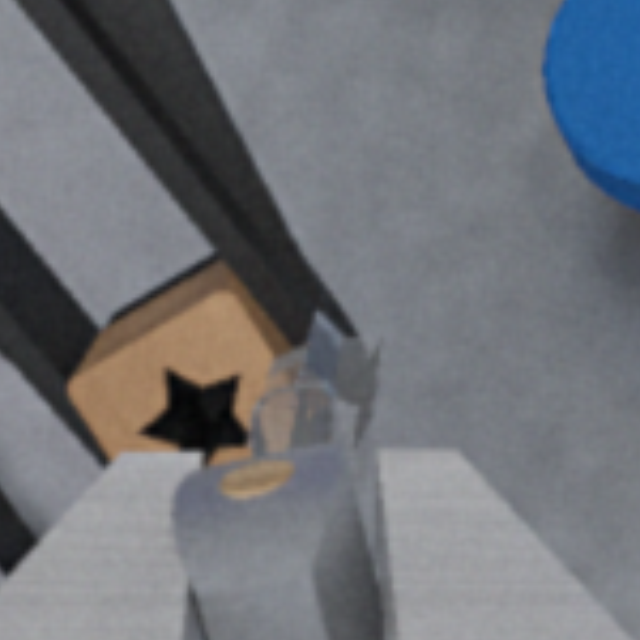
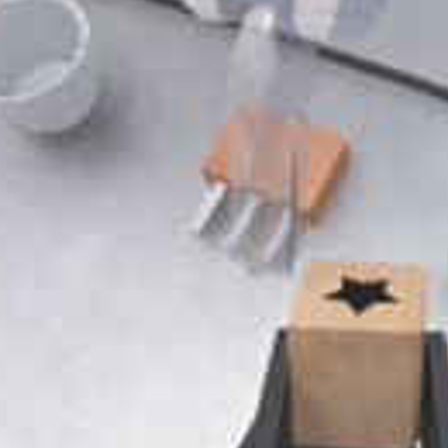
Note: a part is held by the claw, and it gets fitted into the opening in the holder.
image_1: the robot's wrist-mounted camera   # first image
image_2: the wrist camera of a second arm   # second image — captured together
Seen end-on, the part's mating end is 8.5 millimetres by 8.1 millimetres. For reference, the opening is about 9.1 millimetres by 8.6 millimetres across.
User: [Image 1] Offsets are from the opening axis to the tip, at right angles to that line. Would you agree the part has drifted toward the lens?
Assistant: Yes
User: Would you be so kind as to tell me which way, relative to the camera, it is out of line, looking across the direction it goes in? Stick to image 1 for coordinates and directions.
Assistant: Toward the camera
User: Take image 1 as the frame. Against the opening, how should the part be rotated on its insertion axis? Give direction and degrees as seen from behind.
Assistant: Anticlockwise 18°
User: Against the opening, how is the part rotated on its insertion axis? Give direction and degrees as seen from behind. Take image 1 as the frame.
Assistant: Clockwise 18°
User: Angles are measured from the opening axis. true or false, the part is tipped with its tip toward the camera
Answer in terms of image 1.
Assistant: true
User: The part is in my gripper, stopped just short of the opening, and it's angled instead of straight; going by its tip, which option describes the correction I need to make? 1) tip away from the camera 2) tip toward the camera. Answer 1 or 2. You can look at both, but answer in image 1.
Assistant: 1
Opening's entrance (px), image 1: (199, 420)
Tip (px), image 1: (331, 364)
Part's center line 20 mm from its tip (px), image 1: (312, 459)
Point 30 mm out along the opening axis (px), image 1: (154, 549)
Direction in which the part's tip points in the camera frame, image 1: [0.08, -0.28, 0.96]
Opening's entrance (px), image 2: (362, 293)
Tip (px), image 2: (265, 263)
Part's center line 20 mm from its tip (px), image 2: (273, 100)
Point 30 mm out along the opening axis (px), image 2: (366, 45)
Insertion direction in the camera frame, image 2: [-0.05, 0.90, 0.43]
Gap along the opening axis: 3 mm
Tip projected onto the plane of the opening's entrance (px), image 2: (266, 284)
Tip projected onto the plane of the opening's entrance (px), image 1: (332, 355)
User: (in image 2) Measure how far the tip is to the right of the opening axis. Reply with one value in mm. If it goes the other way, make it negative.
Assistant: -11
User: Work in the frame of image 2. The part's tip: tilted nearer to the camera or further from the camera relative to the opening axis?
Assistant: Nearer
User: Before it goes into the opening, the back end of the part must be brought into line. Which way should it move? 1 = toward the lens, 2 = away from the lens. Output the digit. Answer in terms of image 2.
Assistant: 1
